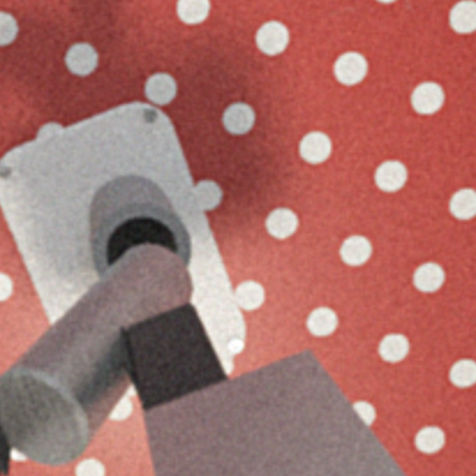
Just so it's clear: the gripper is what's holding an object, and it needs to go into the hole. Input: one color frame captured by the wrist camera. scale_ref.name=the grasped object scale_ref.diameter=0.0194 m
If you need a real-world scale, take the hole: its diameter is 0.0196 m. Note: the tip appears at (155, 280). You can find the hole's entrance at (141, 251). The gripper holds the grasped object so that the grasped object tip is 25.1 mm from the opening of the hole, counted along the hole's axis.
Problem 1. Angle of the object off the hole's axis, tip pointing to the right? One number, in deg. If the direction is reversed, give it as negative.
27.9

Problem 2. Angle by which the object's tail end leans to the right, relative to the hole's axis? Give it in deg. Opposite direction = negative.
-27.9
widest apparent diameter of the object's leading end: 74 px
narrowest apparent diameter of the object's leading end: 61 px
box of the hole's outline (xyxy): [105, 216, 178, 286]
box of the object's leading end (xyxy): [121, 246, 190, 314]
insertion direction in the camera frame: [0.01, -0.21, 0.98]
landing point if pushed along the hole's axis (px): (145, 251)
